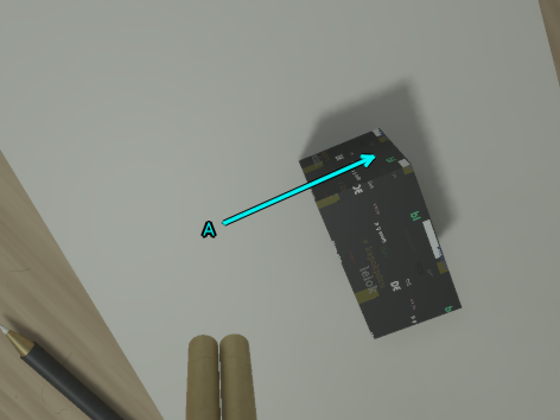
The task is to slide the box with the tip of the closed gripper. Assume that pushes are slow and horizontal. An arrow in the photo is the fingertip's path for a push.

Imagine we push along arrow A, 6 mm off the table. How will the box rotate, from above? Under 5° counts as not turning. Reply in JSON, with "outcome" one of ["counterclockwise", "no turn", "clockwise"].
{"outcome": "clockwise"}
